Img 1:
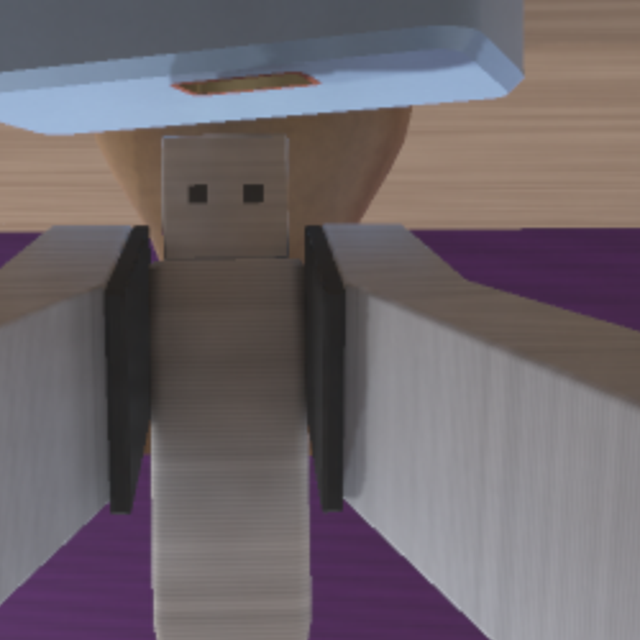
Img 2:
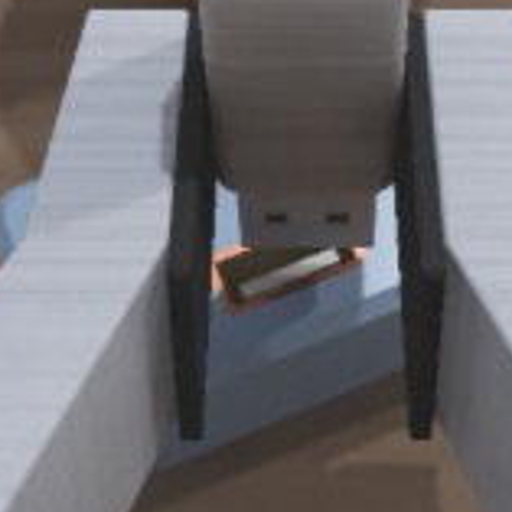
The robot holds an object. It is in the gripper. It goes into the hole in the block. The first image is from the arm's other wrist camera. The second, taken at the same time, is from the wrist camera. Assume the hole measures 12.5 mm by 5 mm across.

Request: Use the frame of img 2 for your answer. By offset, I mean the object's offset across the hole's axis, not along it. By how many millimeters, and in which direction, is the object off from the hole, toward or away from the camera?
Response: 0.8 mm away from the camera
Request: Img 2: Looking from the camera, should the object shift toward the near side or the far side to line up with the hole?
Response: Near side
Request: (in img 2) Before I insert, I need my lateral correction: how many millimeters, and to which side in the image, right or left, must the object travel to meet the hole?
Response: 2.0 mm, left
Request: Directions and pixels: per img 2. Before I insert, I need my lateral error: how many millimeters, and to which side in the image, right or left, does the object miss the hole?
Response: 2.0 mm, right
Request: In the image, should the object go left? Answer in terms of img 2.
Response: Yes
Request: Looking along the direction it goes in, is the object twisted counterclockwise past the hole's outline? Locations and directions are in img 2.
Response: No.
